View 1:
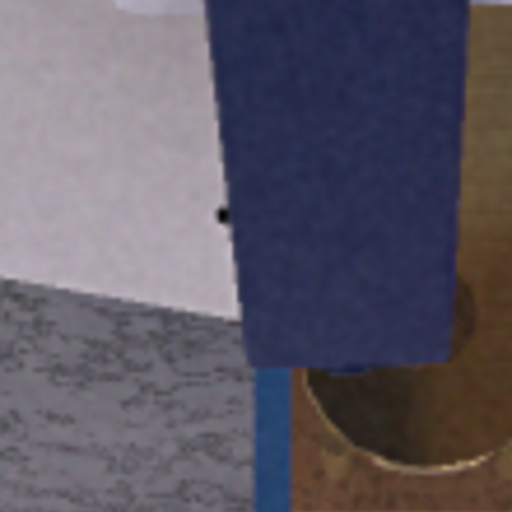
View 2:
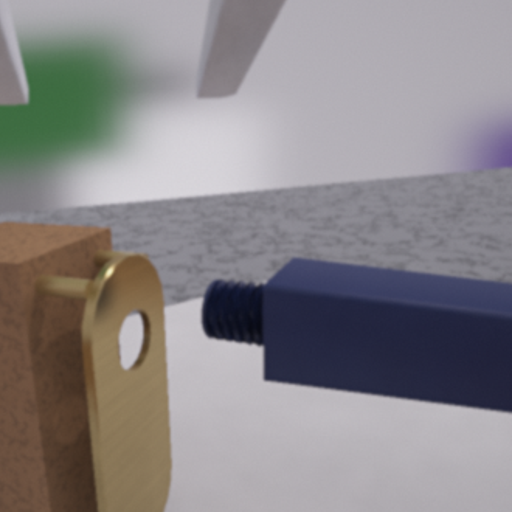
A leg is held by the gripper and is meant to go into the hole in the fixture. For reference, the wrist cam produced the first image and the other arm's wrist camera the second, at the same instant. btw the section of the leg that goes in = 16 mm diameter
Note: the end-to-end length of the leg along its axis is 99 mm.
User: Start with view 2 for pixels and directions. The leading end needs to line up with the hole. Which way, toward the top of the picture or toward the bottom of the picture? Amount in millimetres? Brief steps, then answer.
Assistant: Leading end at (212, 308), hole at (135, 340)
Gap along the axis ≈ 17.6 mm
Pushed straight in, it lands at (152, 301)
Its miss has a component of 41.0 px toward the top of the picture
Scale that way ≈ 3.75 px/mm
Offset = 41.0 / 3.75 = 10.9 mm
So: 10.9 mm down
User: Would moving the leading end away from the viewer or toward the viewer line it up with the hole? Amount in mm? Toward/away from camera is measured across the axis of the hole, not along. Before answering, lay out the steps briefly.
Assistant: View 2: leading end at (212, 308), hole at (135, 340)
View 1: leading end at (347, 320), hole at (418, 313)
Let g be the gap along the axis, d the offset away from view 2's camera, and s the offset downward in view 2
s ≈ -10.9 mm
In view 2 it looks 18.2 mm out along the axis: 0.87 g + 0.49 d + 0.02 s = 18.2
In view 1 it looks -9.1 mm across the axis (right is positive): -0.96 d + 0.29 s = -9.1
Solving: g = 17.7 mm, d = 6.2 mm
So: 6.2 mm toward
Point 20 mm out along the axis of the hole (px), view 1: (424, 258)
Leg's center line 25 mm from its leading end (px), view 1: (344, 243)
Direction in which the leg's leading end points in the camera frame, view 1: [0.01, 0.23, 0.97]
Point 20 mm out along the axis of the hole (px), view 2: (205, 351)
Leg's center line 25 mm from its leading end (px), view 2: (311, 321)
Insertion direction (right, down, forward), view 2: [-0.85, -0.12, 0.52]
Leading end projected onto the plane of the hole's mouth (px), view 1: (348, 364)
